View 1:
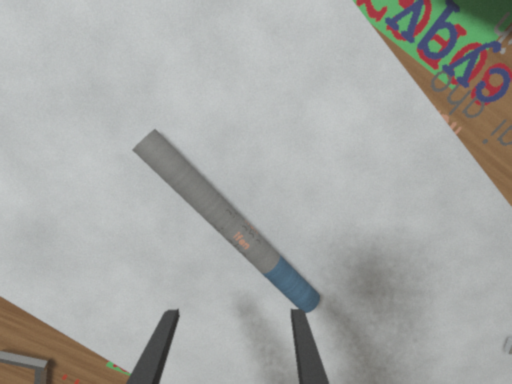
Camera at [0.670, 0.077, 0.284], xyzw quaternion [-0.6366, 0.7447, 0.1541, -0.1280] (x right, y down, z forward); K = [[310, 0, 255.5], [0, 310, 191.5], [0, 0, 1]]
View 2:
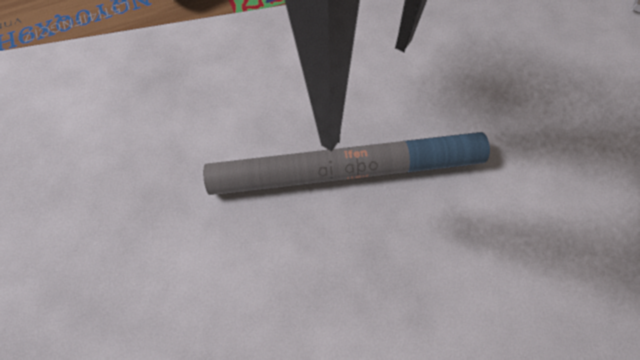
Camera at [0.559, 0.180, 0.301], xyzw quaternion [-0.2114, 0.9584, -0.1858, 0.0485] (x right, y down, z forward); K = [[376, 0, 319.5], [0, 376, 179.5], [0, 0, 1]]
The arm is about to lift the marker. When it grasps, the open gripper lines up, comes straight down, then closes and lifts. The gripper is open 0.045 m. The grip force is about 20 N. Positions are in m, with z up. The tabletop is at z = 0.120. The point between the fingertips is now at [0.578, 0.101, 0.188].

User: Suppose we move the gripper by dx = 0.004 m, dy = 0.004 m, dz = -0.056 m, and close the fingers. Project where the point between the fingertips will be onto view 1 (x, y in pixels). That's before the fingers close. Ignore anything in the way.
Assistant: [233, 233]

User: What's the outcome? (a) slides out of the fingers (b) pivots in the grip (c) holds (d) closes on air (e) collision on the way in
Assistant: a

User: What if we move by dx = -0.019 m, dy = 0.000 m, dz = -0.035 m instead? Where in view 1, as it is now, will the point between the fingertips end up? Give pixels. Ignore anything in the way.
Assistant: [246, 290]

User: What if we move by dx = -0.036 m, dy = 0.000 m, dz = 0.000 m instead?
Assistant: [249, 373]

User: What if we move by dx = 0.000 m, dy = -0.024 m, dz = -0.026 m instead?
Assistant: [288, 265]

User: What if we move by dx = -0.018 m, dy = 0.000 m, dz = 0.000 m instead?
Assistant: [242, 344]

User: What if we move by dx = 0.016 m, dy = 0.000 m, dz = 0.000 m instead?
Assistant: [227, 281]

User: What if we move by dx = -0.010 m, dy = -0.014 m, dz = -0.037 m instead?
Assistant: [269, 271]

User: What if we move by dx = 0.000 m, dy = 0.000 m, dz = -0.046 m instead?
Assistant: [240, 248]

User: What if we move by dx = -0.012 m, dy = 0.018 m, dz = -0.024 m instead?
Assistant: [206, 298]
